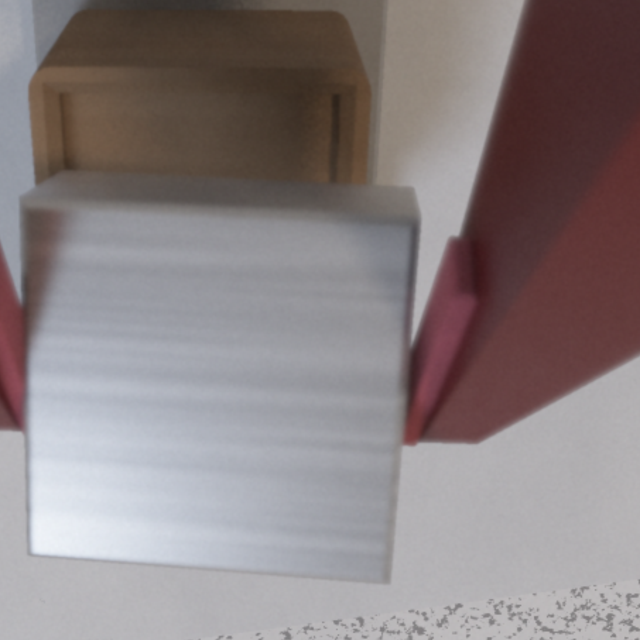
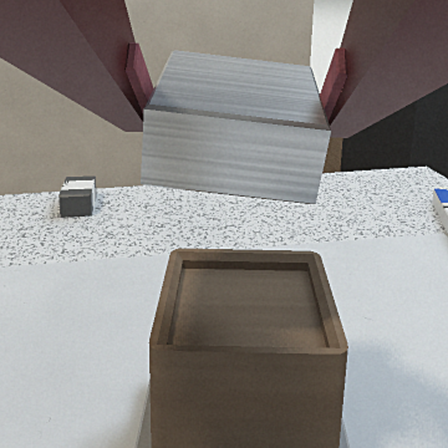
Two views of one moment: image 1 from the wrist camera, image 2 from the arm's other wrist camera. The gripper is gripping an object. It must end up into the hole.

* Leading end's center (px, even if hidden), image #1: (231, 345)
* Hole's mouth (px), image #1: (200, 230)
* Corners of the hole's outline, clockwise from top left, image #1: (57, 96), (342, 97), (329, 352), (73, 349)
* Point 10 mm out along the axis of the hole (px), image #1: (197, 256)
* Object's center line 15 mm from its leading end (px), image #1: (216, 384)
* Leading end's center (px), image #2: (231, 154)
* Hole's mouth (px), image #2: (246, 292)
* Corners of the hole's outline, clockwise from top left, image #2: (182, 254), (308, 257), (330, 342), (166, 339)
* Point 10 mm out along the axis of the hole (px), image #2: (247, 260)
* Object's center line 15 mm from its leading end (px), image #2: (238, 101)
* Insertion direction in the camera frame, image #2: [-0.02, 0.97, 0.25]
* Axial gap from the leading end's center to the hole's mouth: 41.5 mm
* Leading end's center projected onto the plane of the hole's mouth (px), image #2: (228, 295)
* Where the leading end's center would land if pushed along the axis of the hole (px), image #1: (235, 221)
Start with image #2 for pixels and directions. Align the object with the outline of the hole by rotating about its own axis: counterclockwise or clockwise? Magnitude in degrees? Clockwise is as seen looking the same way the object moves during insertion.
1° counterclockwise
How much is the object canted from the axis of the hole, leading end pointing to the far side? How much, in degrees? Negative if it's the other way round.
+10
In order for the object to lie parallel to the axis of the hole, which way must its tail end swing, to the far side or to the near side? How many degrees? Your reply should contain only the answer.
10° to the far side
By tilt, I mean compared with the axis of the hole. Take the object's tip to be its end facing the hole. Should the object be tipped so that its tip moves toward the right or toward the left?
Its tip should move toward the right.
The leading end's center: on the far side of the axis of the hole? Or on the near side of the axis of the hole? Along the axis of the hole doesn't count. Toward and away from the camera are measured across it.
Near side
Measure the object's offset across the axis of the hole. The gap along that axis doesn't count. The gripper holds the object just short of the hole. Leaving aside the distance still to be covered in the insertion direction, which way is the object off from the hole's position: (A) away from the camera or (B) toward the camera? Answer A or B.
B
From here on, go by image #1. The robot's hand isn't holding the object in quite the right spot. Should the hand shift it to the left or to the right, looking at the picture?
It should shift it to the left.
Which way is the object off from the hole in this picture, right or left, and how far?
Right, 5.1 mm
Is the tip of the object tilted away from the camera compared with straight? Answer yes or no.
yes
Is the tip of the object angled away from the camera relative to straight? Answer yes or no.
yes
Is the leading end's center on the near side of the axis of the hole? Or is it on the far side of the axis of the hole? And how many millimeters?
1.9 mm to the near side
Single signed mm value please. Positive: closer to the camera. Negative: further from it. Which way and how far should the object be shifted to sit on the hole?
-1.9
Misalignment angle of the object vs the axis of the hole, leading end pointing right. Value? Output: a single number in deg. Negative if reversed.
+6
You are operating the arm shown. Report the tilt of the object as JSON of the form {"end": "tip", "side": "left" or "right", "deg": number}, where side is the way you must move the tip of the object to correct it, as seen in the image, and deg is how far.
{"end": "tip", "side": "left", "deg": 6}
